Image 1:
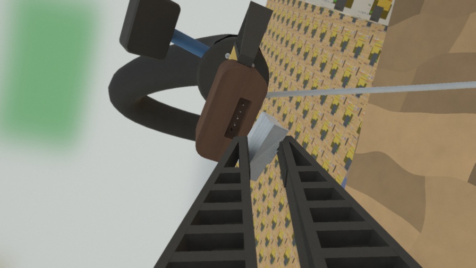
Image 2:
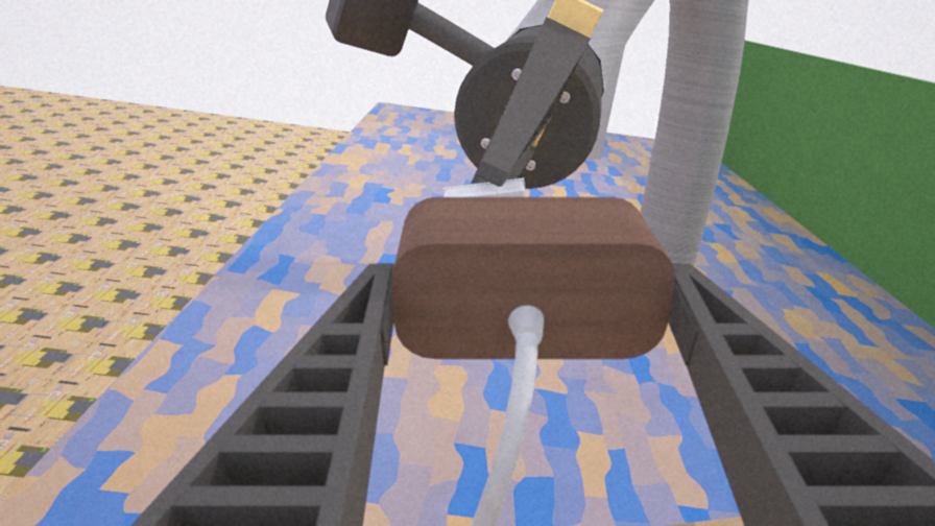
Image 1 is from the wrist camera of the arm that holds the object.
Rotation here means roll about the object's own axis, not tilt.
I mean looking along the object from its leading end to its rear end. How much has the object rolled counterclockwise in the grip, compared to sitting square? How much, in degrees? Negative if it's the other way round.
+30.6

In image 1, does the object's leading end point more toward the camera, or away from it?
Away
